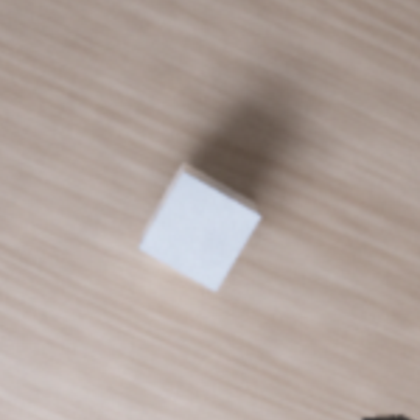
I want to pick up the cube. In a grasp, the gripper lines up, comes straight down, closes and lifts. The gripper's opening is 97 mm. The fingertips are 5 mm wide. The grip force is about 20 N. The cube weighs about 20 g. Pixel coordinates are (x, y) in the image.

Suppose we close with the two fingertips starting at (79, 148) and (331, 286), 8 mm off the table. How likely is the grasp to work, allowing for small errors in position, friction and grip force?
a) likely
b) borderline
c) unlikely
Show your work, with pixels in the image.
Way in: clear.
The fingers overlap it by 20 mm from their tips.
Width at the pads: 27 mm
Once gripped, the pads press on it head-on.
Weight: about 20 g
Center of mass: (199, 224), 2 mm horizontally from the middle of where it's gripped
The pads can hold that.
Answer: a
